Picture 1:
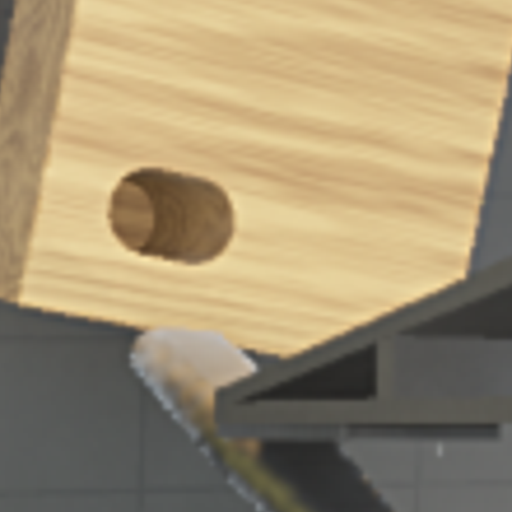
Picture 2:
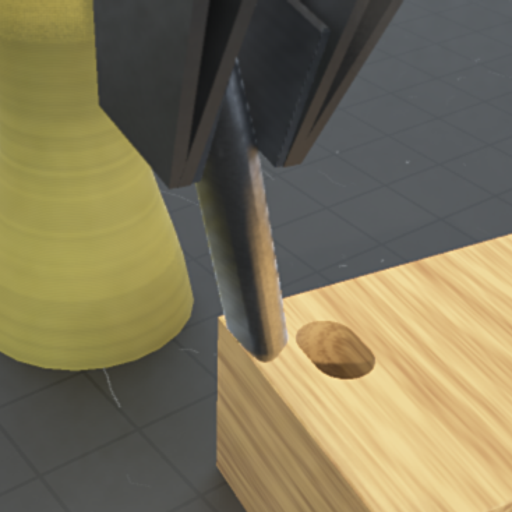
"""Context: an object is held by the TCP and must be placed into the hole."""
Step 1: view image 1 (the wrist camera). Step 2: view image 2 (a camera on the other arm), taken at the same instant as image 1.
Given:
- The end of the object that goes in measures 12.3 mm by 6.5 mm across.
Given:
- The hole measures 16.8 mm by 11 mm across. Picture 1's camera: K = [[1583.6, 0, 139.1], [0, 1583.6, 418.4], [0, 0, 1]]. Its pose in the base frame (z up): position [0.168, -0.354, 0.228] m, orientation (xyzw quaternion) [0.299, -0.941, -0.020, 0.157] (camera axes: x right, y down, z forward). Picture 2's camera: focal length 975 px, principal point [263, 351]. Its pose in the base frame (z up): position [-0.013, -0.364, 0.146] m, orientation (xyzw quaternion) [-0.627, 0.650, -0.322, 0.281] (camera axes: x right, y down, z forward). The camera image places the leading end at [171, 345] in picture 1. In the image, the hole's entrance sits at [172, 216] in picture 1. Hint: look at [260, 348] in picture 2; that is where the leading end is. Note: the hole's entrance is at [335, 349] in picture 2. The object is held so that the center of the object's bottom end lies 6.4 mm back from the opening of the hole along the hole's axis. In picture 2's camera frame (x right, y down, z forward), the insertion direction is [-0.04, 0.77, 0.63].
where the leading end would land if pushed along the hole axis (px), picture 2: [258, 377]

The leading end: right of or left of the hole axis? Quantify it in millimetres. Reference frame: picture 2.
left, 12.6 mm

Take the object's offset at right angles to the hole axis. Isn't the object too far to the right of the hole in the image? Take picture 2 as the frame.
No
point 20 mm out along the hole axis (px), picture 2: [345, 253]
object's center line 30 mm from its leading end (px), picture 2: [232, 201]

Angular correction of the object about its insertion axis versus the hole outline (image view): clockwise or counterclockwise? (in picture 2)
clockwise

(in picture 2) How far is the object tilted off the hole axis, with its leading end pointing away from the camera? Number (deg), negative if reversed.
+7

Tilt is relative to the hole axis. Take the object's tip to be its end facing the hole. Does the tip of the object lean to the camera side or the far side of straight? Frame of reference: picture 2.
It leans to the far side, by 7°.
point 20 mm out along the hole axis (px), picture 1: [226, 218]

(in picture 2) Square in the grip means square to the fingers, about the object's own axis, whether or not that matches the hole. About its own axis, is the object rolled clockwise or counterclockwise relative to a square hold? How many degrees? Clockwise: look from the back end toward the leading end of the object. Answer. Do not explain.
0°

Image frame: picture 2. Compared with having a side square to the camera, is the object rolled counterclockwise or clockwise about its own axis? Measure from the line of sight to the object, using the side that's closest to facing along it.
counterclockwise

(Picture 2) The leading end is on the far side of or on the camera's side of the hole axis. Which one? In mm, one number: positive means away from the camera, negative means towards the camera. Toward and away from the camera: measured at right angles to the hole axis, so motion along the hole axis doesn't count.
-9.3

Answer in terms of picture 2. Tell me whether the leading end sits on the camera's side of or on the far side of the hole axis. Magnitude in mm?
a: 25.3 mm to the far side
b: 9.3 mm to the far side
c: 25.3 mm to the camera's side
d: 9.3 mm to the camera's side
d
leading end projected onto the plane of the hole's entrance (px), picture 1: [156, 341]
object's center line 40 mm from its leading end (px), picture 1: [284, 461]

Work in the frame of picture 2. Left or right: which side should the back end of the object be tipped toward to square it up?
Right

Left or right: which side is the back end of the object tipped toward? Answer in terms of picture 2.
Left
